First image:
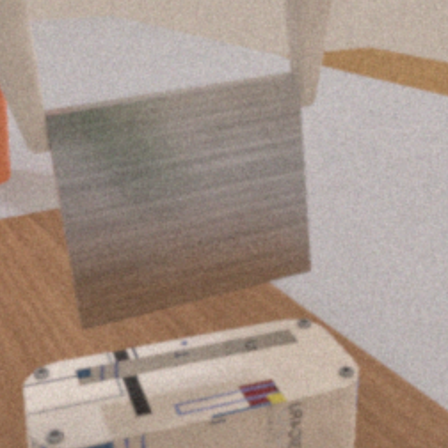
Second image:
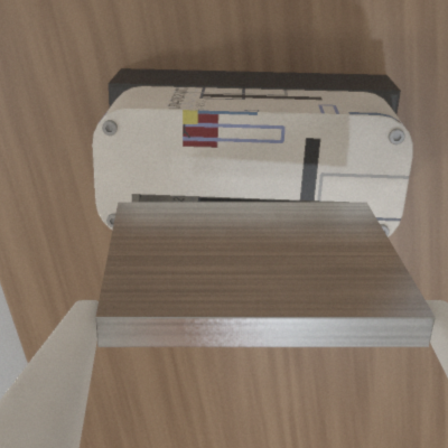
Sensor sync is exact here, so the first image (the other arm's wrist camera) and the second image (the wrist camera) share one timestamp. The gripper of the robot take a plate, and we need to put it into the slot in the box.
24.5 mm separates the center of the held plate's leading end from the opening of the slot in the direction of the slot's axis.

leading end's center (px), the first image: [199, 294]
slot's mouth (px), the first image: [191, 355]
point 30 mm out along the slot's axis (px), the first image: [190, 262]
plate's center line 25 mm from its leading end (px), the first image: [189, 209]
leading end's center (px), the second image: [241, 213]
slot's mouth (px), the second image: [240, 210]
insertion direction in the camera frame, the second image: [0.09, -0.48, 0.87]
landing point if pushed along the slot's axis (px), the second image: [242, 183]
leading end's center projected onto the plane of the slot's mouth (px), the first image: [199, 371]
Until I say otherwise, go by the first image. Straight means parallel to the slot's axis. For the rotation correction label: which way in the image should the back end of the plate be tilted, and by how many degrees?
Right, 6°
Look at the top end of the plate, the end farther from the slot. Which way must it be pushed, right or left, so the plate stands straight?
Right
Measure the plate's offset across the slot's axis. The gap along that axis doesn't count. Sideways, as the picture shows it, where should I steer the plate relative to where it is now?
Further left
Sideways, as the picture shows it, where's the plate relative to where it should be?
Too far right
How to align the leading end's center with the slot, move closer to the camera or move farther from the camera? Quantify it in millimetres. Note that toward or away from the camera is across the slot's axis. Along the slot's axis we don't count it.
8.3 mm farther
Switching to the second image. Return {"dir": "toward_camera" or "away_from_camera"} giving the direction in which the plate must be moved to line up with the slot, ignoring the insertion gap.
{"dir": "away_from_camera"}
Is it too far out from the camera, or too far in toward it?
Too far in toward the camera, 8.7 mm.
